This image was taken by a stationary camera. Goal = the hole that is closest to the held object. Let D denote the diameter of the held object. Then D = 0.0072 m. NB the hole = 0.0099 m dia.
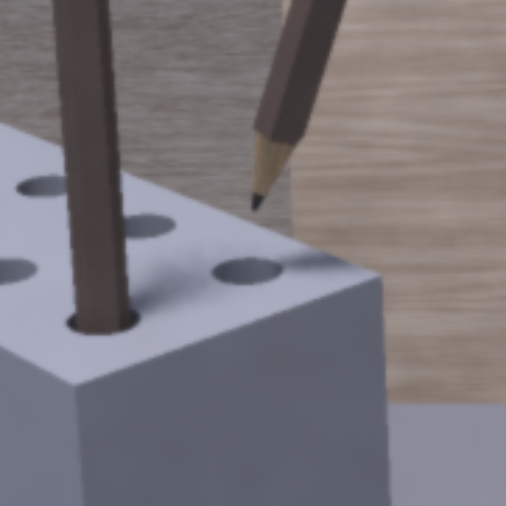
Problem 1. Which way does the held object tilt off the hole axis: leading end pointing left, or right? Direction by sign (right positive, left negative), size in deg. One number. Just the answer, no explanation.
-18

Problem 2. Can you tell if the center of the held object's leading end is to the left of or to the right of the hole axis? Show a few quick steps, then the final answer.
Leading end at (254, 210), hole at (247, 271)
Gap along the axis ≈ 8.7 mm
Pushed straight in, it lands at (257, 269)
Its miss has a component of 10.3 px right
Scale that way ≈ 7.31 px/mm
Offset = 10.3 / 7.31 = 1.4 mm
So: Right

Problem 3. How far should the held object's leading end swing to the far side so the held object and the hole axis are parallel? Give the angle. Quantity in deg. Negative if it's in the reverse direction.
-9

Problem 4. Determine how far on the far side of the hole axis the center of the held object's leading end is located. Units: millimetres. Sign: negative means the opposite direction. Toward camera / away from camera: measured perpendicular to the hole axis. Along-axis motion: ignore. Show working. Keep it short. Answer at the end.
Leading end at (254, 210), hole at (247, 271)
Gap along the axis ≈ 8.7 mm
Pushed straight in, it lands at (257, 269)
Its miss has a component of 1.0 px to the far side
Scale that way ≈ 2.74 px/mm
Offset = 1.0 / 2.74 = 0.4 mm
So: 0.4

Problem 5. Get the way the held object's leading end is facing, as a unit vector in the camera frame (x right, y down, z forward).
[-0.24, 0.88, 0.41]

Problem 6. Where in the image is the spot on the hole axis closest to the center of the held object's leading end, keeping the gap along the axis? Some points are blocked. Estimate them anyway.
(244, 211)
